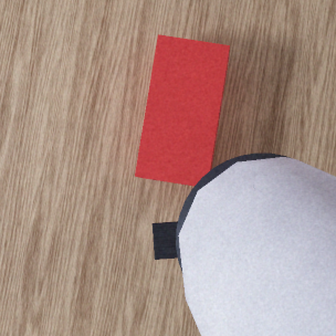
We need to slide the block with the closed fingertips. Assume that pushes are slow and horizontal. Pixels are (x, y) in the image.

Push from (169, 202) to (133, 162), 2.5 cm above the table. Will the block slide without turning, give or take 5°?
No
